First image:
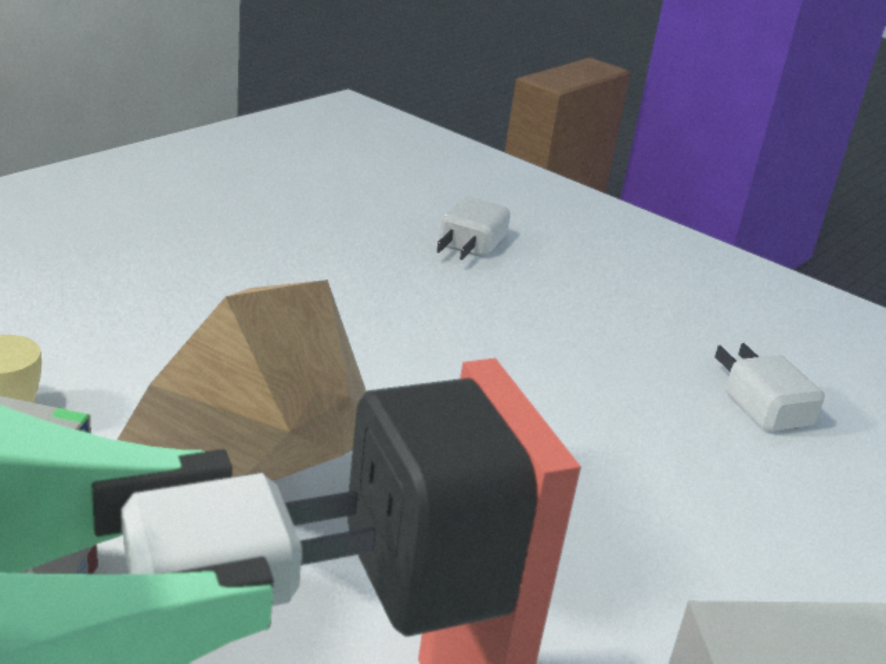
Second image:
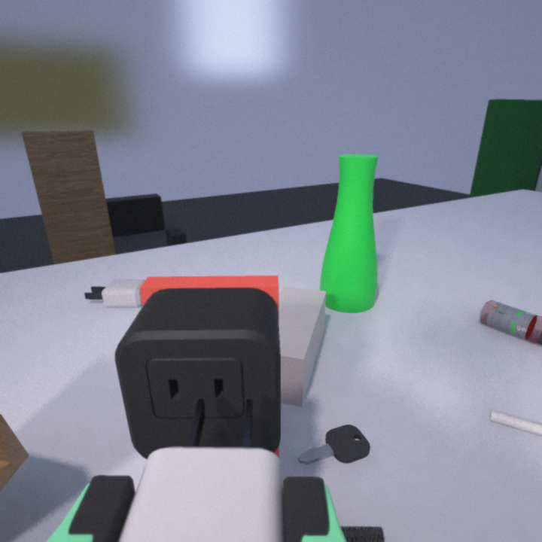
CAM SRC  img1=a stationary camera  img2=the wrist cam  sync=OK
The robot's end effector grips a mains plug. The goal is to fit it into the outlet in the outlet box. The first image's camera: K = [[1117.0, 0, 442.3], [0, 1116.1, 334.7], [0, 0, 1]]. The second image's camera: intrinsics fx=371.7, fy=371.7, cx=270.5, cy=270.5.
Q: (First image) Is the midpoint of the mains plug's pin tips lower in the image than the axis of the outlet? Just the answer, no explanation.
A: Yes
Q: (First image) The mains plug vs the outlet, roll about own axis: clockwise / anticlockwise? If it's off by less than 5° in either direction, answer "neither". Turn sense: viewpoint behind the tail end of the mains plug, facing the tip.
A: neither
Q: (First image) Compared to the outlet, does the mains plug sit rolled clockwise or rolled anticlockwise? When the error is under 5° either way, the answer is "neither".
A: neither
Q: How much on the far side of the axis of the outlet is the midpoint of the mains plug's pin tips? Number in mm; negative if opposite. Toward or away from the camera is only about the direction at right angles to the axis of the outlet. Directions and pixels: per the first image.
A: -6.6
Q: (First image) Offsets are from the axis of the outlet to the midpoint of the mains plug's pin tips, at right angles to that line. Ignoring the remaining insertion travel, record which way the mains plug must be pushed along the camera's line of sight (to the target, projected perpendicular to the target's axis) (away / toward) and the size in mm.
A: Away, 6.6 mm
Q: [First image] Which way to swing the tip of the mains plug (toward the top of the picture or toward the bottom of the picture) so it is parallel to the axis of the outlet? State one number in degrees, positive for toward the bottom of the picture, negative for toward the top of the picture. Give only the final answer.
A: 0.3
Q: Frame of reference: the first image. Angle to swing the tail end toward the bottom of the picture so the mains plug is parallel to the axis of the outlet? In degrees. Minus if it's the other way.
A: -0.3
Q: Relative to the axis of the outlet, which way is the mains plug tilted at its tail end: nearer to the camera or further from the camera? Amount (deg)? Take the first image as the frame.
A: Further, 0.7°
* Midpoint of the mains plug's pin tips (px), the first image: [365, 520]
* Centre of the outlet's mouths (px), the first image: [380, 491]
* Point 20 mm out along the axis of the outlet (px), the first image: [299, 504]
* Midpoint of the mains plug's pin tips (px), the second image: [225, 407]
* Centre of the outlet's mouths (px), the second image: [196, 389]
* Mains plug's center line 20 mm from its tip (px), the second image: [216, 474]
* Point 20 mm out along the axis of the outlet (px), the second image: [181, 447]
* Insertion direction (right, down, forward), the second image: [-0.01, -0.39, 0.92]
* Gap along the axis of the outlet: 6.9 mm
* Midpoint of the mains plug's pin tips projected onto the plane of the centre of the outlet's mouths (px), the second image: [228, 389]
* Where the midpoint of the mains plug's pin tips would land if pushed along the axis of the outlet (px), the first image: [393, 515]
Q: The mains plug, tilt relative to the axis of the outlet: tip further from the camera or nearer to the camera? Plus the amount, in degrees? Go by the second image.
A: Nearer, 0.8°
